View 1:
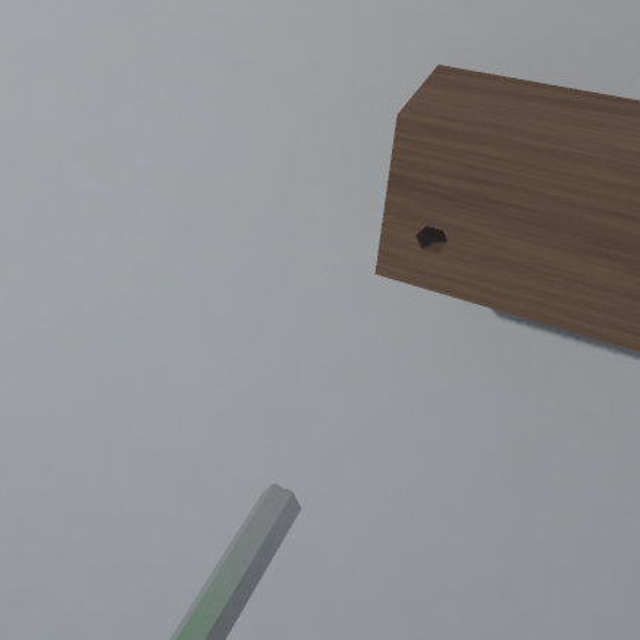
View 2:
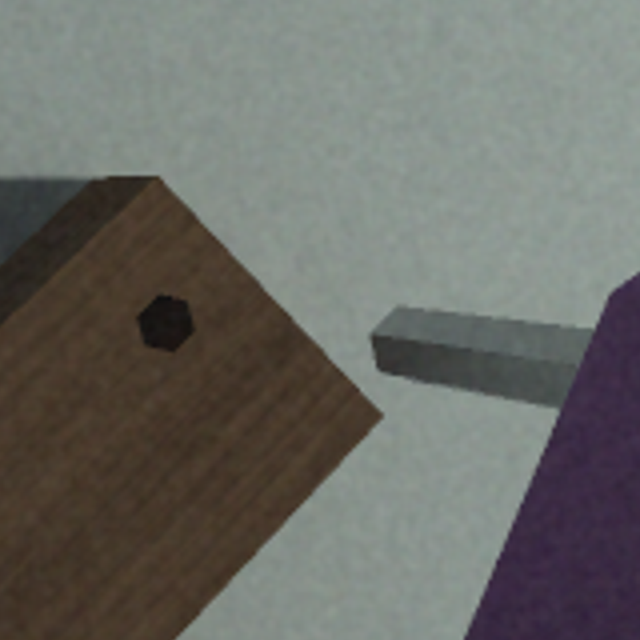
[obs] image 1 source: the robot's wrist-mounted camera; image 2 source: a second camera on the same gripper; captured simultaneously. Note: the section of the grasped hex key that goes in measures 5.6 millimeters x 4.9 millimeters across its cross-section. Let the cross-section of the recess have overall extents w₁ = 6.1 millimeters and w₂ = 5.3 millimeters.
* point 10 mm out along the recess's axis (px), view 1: (415, 267)
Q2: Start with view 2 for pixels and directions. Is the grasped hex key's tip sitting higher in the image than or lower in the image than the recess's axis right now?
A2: higher
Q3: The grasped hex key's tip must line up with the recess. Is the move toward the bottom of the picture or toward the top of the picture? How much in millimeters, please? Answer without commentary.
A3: down, 1.6 mm
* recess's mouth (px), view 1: (432, 240)
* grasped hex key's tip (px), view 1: (283, 498)
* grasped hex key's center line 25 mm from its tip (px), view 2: (555, 367)
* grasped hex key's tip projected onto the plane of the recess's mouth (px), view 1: (430, 253)
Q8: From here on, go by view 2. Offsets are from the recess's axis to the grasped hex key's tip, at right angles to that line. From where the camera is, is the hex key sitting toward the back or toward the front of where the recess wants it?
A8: front
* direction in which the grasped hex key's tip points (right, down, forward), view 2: [-0.51, 0.01, 0.86]
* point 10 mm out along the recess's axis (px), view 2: (196, 328)
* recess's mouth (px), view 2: (166, 323)
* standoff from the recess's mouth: 67.0 mm
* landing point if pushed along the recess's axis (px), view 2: (143, 302)
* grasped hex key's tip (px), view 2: (402, 343)
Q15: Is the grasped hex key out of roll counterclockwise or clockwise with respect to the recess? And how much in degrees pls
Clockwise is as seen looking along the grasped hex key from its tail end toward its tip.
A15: clockwise, 0.4°
